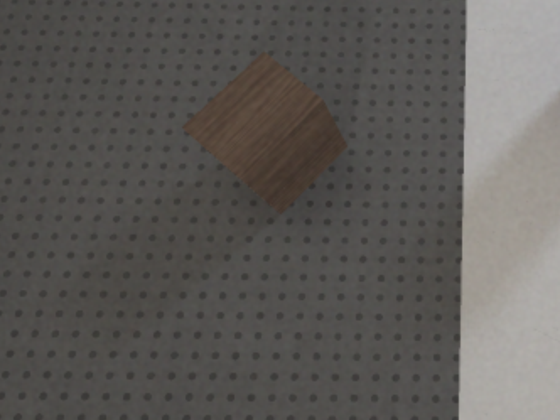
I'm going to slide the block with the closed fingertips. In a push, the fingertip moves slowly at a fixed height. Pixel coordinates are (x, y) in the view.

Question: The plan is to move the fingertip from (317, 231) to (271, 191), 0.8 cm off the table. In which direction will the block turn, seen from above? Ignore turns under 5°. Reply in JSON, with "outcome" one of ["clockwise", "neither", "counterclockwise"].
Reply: {"outcome": "clockwise"}
